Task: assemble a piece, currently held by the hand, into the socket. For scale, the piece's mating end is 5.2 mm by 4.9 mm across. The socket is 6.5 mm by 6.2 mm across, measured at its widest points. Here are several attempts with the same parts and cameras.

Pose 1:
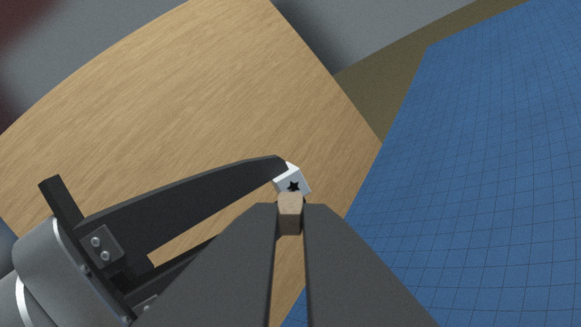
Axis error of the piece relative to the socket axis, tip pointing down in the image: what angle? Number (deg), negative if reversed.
-7
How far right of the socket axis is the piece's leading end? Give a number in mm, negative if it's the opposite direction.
-3.4
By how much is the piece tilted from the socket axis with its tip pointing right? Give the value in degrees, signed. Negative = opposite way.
15
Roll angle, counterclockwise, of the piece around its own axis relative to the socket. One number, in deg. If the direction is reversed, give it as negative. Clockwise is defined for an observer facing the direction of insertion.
-27
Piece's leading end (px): (290, 193)
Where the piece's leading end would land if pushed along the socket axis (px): (286, 189)
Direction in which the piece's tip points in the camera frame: [0.01, -0.26, 0.96]

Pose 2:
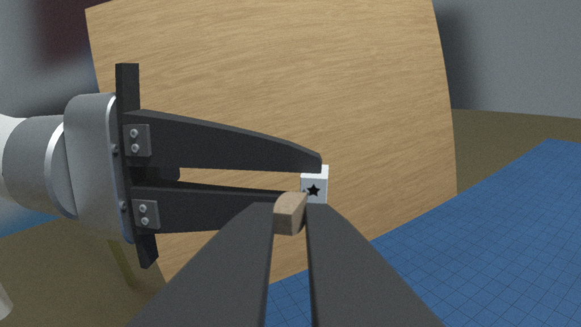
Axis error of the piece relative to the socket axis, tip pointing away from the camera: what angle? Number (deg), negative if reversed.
-2
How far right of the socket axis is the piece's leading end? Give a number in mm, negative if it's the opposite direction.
-3.7
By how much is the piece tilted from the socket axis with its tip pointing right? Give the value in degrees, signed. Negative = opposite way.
9
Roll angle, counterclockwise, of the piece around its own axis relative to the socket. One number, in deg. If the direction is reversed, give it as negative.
3
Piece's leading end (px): (304, 194)
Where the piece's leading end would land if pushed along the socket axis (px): (306, 185)
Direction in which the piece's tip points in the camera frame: [0.29, -0.26, 0.92]

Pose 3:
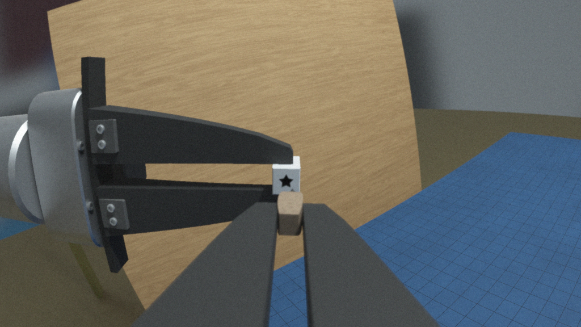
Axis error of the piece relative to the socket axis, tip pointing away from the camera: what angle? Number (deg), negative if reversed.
-1
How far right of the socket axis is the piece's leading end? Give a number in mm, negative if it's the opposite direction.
3.1
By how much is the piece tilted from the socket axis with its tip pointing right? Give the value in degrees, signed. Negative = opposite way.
2
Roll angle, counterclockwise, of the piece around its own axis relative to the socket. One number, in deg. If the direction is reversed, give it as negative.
0
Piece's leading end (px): (292, 193)
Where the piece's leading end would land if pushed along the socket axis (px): (292, 186)
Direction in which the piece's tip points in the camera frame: [0.05, -0.27, 0.96]
